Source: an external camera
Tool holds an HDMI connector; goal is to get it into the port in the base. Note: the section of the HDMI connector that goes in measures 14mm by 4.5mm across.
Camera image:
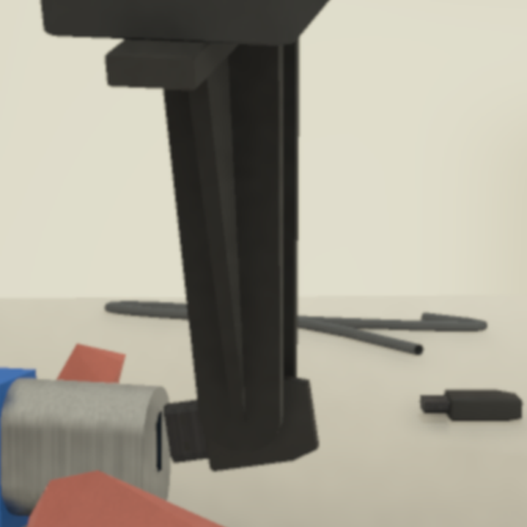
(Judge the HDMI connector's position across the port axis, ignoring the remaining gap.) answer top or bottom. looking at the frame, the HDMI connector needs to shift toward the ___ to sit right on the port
bottom
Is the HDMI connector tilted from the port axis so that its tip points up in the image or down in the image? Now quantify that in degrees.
down, 11°
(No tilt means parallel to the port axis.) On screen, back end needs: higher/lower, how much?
Lower, 11°
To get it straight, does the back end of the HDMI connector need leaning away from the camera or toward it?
Toward the camera
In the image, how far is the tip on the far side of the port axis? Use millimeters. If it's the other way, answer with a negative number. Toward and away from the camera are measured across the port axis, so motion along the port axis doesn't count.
-4
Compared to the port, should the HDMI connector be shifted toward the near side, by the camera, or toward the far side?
Toward the far side, 4 mm.
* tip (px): (168, 434)
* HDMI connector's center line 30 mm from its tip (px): (295, 416)
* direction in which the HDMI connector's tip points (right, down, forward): [-0.99, 0.14, 0.05]
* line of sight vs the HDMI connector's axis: 78°
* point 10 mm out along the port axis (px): (199, 444)
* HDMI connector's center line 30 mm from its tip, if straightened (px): (294, 442)
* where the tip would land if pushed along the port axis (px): (154, 433)
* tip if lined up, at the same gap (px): (172, 443)
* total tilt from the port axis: 12°
